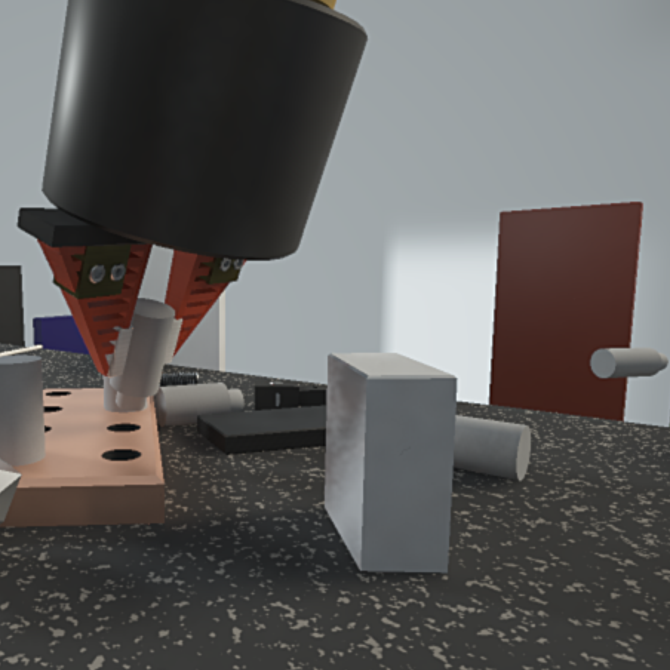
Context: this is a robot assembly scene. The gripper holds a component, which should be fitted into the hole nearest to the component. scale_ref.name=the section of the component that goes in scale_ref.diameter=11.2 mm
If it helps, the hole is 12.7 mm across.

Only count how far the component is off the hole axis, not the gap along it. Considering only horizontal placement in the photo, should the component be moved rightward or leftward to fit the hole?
It should be moved leftward.

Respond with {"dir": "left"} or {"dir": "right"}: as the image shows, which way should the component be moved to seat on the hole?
{"dir": "left"}

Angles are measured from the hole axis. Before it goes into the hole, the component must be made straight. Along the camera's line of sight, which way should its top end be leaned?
Away from the camera

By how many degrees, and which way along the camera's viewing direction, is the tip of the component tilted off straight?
18° away from the camera

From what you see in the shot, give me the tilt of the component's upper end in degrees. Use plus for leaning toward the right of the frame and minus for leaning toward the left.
11°

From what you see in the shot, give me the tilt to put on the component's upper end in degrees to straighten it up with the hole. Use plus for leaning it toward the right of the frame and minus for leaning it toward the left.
-11°

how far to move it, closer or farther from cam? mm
closer, 4.8 mm

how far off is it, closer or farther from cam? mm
farther, 4.8 mm

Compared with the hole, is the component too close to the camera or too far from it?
Too far
